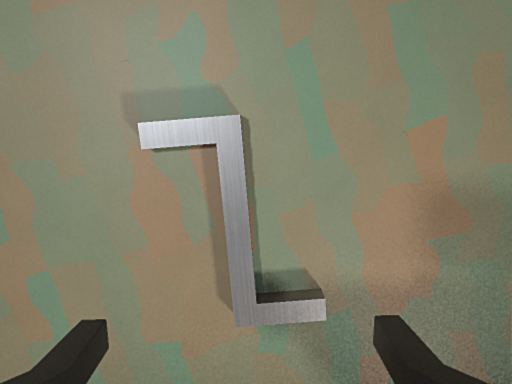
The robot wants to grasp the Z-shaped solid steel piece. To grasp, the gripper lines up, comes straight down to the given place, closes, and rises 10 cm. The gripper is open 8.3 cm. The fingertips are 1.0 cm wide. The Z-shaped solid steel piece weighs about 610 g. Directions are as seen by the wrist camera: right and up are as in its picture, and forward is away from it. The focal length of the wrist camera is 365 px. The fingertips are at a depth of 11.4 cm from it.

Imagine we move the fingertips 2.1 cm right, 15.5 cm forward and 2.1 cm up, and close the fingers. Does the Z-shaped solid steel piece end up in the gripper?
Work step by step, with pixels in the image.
Open fingertips: (221, 223) and (334, 222)
Their height above the table: 0.7 cm
Way in: clear.
The fingers overlap it by 1.1 cm from their tips.
Width at the pads: 1.7 cm
Once gripped, the pads press on it head-on.
Weight: about 610 g
Center of mass: (237, 223), 0.0 cm horizontally from the middle of where it's gripped
The pads can hold that.
Answer: Yes.
